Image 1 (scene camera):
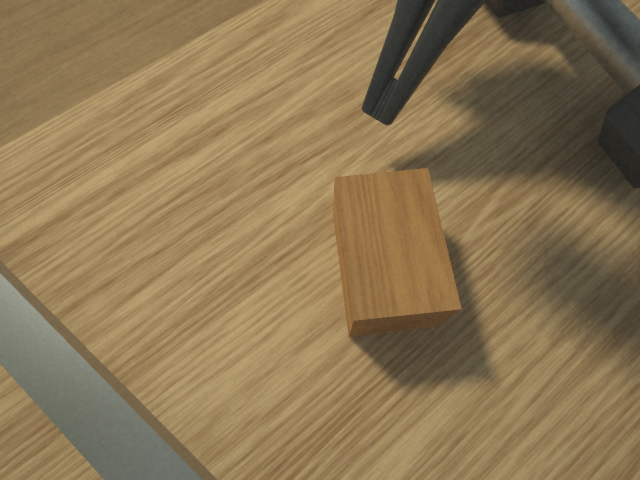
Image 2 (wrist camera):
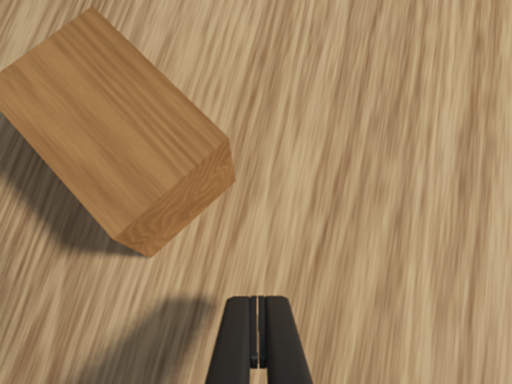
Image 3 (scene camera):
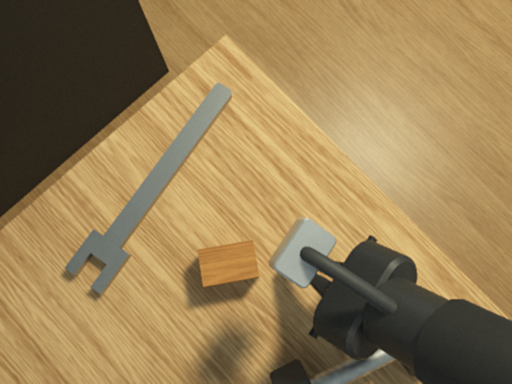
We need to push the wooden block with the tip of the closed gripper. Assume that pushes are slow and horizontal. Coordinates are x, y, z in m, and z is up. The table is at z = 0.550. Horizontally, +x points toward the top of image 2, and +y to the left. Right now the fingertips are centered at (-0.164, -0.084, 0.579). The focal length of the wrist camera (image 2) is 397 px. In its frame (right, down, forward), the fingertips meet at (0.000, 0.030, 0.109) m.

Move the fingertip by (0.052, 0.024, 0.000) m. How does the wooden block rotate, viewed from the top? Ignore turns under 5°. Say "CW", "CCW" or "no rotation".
CCW

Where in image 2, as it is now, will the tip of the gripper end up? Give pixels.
(179, 129)

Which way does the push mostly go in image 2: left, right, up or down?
up
